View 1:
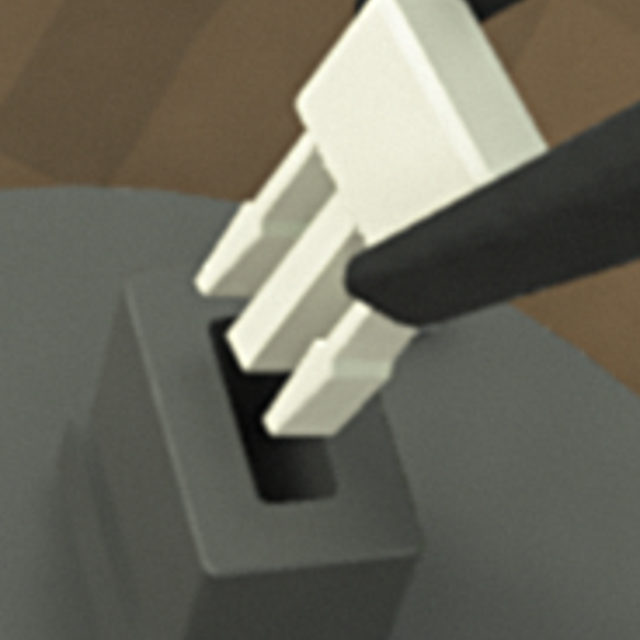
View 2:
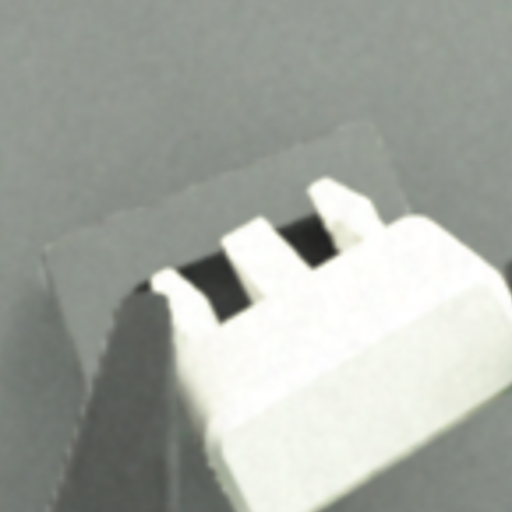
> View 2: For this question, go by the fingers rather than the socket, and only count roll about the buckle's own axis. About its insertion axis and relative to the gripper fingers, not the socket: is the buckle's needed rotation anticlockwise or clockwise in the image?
clockwise
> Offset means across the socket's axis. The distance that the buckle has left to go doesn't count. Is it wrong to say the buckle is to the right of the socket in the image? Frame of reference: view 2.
No
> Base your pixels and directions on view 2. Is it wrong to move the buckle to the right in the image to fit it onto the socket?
Yes
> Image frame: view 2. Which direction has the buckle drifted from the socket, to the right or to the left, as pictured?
It has drifted to the right.
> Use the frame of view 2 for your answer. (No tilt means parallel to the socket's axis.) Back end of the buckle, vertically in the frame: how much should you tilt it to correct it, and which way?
18°, up
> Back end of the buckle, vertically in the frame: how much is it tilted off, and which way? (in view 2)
18°, down
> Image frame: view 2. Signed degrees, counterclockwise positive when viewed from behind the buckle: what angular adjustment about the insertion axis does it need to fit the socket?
-8
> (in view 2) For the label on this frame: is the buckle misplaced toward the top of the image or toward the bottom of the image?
Top
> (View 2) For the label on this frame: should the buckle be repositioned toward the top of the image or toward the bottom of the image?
Bottom
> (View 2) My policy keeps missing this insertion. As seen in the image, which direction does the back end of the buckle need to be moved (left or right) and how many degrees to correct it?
Left, 12 degrees
